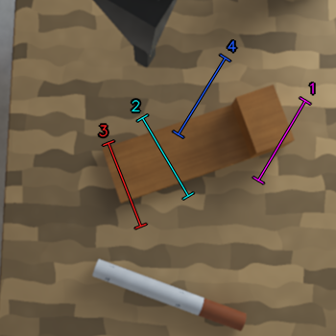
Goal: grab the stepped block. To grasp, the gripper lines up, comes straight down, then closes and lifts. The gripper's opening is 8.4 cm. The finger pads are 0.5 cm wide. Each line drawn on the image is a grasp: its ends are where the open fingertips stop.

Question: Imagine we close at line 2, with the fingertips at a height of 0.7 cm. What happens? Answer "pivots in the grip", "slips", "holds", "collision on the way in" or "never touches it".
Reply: holds
